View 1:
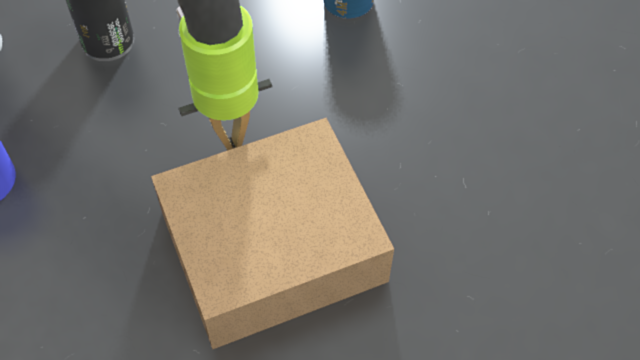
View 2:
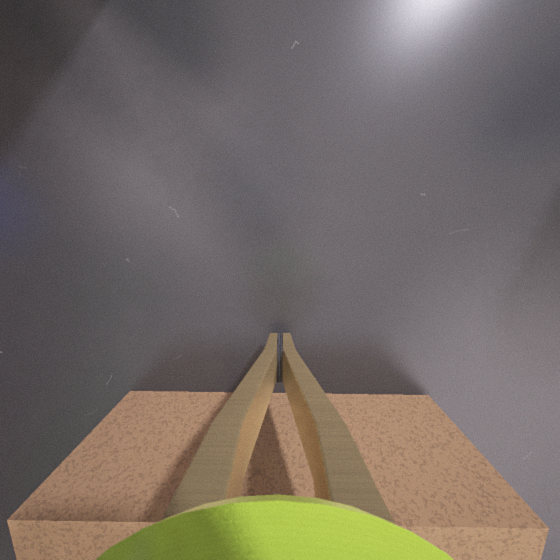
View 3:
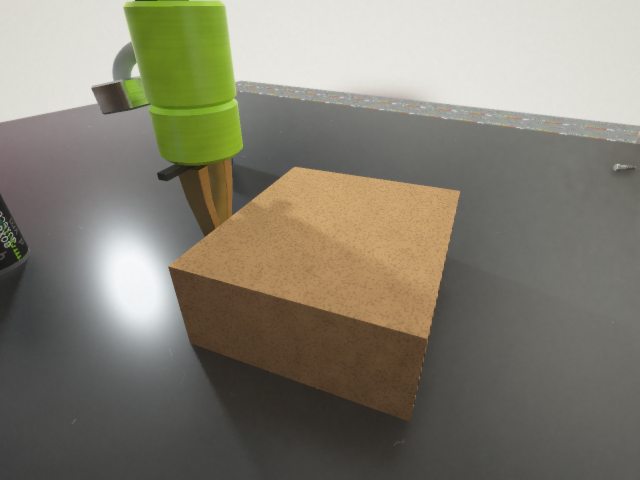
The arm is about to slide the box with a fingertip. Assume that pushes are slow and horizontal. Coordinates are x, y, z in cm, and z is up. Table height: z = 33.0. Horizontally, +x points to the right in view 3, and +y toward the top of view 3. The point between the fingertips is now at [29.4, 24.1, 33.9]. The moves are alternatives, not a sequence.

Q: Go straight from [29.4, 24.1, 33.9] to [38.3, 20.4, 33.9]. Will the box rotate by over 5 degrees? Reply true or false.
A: false

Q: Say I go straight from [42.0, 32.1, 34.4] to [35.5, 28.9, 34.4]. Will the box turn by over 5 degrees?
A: Yes.

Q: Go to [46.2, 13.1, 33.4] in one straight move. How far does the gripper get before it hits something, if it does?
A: About 2.8 cm

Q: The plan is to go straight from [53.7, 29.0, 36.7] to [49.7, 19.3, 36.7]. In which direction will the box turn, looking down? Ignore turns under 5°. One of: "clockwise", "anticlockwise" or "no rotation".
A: clockwise

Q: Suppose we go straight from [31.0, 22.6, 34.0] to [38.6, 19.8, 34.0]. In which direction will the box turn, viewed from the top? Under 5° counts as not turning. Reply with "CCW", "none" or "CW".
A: none

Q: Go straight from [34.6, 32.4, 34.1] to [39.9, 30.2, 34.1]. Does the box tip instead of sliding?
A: No

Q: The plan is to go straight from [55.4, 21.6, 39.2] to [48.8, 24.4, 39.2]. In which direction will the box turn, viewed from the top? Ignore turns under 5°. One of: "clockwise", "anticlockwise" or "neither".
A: anticlockwise

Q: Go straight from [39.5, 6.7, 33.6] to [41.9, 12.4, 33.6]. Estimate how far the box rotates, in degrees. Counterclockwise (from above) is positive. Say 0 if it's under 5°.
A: 8

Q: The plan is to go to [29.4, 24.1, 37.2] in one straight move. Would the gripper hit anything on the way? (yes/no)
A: no

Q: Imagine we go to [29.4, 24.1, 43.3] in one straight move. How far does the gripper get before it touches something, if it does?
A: All the way

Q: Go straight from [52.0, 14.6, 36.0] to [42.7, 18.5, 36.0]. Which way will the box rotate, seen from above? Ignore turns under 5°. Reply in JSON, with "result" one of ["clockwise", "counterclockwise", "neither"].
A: {"result": "neither"}

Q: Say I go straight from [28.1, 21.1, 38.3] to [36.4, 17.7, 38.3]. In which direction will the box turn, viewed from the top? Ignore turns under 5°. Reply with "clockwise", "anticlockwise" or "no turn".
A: anticlockwise

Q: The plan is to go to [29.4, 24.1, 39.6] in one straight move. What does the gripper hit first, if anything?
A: Nothing

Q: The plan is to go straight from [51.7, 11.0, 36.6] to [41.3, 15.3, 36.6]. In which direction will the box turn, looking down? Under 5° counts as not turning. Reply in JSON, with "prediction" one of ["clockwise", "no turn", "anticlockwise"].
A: {"prediction": "clockwise"}

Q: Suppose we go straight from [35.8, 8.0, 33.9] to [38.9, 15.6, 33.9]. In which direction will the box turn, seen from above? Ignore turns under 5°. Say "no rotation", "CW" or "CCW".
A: no rotation

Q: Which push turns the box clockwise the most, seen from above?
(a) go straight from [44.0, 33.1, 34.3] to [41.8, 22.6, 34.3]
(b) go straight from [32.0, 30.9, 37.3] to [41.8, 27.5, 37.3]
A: (b)

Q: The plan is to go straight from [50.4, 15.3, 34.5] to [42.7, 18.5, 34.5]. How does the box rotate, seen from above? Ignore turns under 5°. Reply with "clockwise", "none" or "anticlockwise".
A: none
